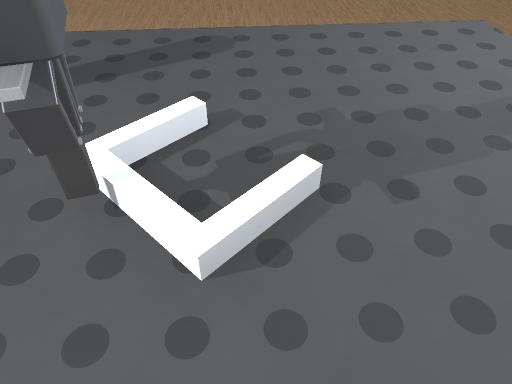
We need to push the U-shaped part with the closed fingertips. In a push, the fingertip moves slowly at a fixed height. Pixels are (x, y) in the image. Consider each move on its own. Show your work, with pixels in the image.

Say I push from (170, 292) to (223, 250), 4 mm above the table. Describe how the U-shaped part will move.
Center of mass: (179, 178)
Looking along the push, its line passes 73 mm right of the center of mass.
Pushing on the right turns it counterclockwise.
Answer: It slides, and turns counterclockwise by about 15° (seen from above).

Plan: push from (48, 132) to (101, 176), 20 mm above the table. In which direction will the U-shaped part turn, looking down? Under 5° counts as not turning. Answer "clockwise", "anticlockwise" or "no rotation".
Center of mass: (179, 178)
Looking along the push, its line passes 44 mm right of the center of mass.
Pushing on the right turns it counterclockwise.
Answer: anticlockwise

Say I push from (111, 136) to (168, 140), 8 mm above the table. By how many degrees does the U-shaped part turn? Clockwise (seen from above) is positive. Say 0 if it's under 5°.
Center of mass: (179, 178)
Looking along the push, its line passes 56 mm left of the center of mass.
Pushing on the left turns it clockwise.
Answer: 16

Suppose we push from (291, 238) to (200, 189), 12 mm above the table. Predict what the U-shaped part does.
Center of mass: (179, 178)
The line of the push goes through the center of mass.
That leaves almost no lever to turn it.
Answer: It slides along with almost no turn.

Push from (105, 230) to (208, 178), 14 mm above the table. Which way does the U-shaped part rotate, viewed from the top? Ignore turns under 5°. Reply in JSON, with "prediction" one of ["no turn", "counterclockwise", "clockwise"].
Center of mass: (179, 178)
Looking along the push, its line passes 16 mm right of the center of mass.
Pushing on the right turns it counterclockwise.
Answer: {"prediction": "counterclockwise"}

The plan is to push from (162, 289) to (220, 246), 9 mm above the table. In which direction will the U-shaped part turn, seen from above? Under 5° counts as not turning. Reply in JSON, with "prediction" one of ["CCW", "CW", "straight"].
Center of mass: (179, 178)
Looking along the push, its line passes 71 mm right of the center of mass.
Pushing on the right turns it counterclockwise.
Answer: {"prediction": "CCW"}

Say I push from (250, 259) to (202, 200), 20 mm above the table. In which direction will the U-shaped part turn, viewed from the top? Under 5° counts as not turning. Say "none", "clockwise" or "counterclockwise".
Center of mass: (179, 178)
The line of the push goes through the center of mass.
That leaves almost no lever to turn it.
Answer: none

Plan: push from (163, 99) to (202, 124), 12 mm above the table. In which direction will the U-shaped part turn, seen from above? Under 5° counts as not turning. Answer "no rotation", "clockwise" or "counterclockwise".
Center of mass: (179, 178)
Looking along the push, its line passes 62 mm left of the center of mass.
Pushing on the left turns it clockwise.
Answer: clockwise
